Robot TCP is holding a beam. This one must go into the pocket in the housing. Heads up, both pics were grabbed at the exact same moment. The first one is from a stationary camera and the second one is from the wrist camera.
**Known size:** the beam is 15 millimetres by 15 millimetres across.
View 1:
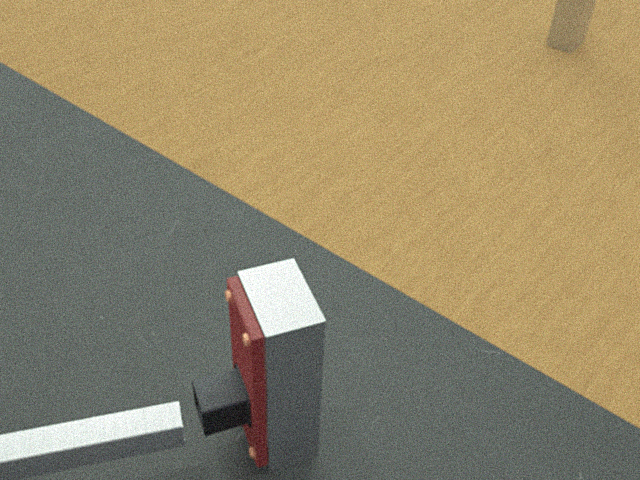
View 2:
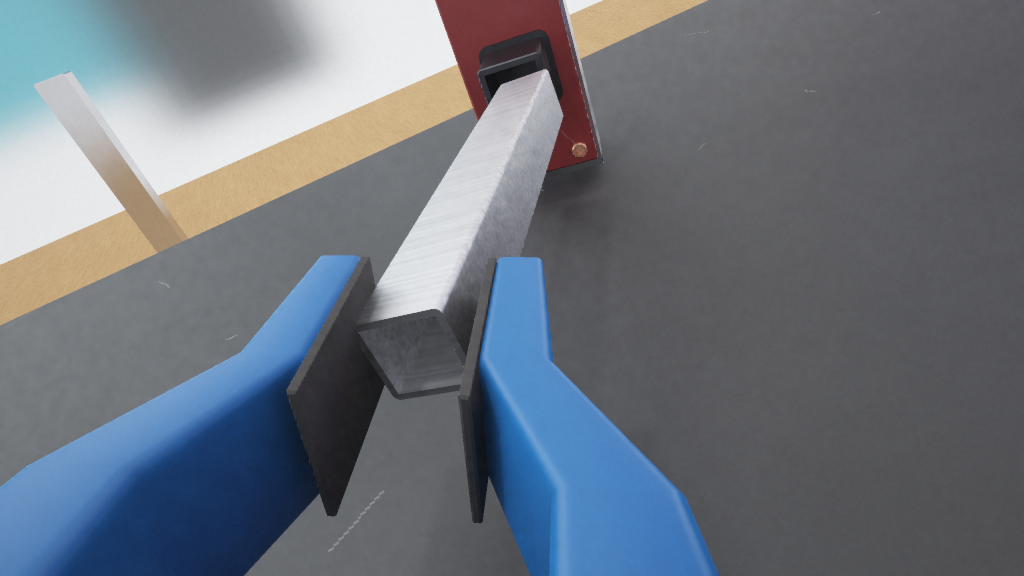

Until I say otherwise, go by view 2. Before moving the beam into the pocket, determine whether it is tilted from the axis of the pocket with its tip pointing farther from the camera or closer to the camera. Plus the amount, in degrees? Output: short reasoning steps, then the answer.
If it were straight, the beam would be seen about 17° from end-on
It's seen about 21° from end-on
Its tail end leans 21 - 17 = 4° farther from the camera, so its tip points closer to the camera
=> 4° closer
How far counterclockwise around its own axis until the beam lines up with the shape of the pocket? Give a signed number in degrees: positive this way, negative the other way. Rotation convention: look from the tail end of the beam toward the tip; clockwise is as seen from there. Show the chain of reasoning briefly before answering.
Across its tip, its midline runs from [508, 109] to [556, 93]
Matched to the pocket, that would run from [507, 108] to [556, 95]
So it's rolled about 4° counterclockwise
=> -4
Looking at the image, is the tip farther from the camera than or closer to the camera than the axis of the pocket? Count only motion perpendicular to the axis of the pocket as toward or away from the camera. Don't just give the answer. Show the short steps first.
View 2: tip at [531, 101], pocket at [517, 93]
View 1: tip at [181, 423], pocket at [198, 408]
Let g be the gap along the axis, d the offset away from view 2's camera, and s the offset to the right in view 2
s ≈ 4.6 mm
In view 2 it looks 1.2 mm out along the axis: 0.29 g + 0.96 d - 0.04 s = 1.2
In view 1 it looks 8.7 mm out along the axis: 1.0 g + 0.08 d - 0.01 s = 8.7
Solving: g = 8.8 mm, d = -1.2 mm
=> Closer
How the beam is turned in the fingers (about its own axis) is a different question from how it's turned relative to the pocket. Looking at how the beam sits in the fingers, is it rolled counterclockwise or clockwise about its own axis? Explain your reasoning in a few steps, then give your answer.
Across its tip, its midline runs from [508, 109] to [556, 93]
Square in the fingers, that would run from [506, 101] to [557, 102]
So it's rolled about 20° counterclockwise
=> Counterclockwise
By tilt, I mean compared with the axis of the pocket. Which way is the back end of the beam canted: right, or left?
It's canted left.
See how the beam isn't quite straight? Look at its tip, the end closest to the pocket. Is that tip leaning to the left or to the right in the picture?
Right
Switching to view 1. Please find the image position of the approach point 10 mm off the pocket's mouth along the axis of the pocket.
[176, 414]
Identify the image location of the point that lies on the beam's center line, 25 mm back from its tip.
[126, 434]
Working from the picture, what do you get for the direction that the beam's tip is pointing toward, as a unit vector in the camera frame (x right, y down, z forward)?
[0.97, -0.14, 0.21]
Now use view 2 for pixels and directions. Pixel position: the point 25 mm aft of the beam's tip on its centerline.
[517, 134]
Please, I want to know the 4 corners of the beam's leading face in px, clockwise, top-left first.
[498, 85], [547, 68], [564, 118], [517, 133]
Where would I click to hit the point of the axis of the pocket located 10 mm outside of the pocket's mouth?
[515, 103]
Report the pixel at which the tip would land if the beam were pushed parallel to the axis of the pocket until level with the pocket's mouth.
[533, 92]
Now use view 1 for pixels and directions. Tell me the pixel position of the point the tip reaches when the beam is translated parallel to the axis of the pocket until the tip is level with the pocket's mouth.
[200, 417]
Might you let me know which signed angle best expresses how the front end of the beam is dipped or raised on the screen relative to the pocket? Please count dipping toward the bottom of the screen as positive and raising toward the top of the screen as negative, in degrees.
+5°
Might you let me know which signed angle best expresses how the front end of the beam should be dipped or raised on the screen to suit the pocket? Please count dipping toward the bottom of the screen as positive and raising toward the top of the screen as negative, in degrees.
-5°
